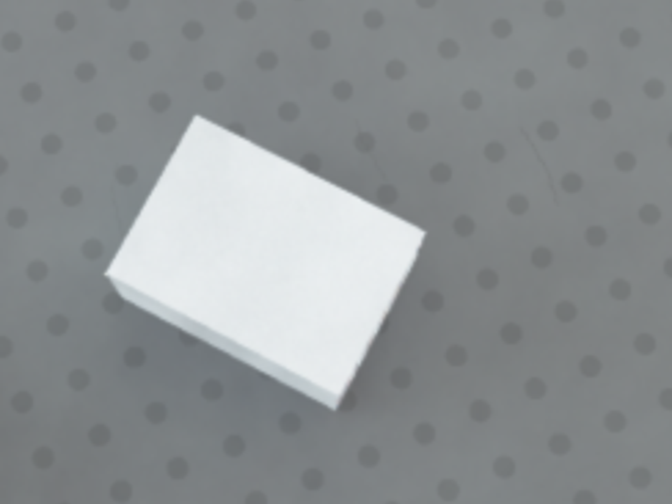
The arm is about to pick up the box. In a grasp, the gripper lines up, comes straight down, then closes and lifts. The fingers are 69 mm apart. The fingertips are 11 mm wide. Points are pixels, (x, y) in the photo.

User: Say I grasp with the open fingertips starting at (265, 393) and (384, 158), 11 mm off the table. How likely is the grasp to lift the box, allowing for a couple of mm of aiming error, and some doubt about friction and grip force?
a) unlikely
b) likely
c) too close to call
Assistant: b
